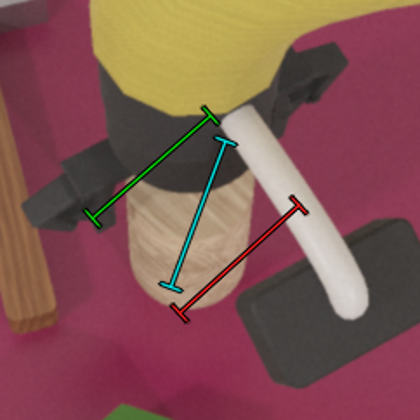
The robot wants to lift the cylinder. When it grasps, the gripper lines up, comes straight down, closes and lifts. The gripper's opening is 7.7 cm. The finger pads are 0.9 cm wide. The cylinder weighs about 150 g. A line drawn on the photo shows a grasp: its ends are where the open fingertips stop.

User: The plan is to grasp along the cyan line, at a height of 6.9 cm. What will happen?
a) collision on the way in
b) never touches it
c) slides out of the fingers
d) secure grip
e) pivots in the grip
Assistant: d
